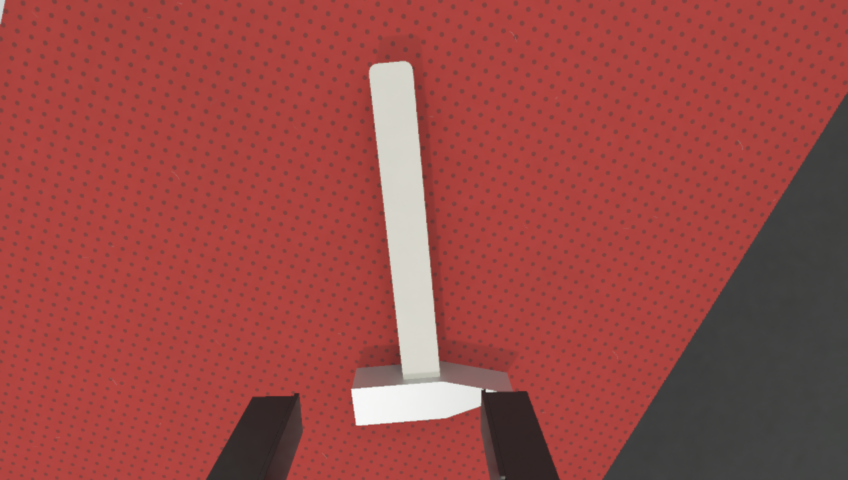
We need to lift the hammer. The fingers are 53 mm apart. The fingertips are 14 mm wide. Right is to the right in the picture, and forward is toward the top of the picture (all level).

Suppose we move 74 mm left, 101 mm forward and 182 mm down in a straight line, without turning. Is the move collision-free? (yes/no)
yes
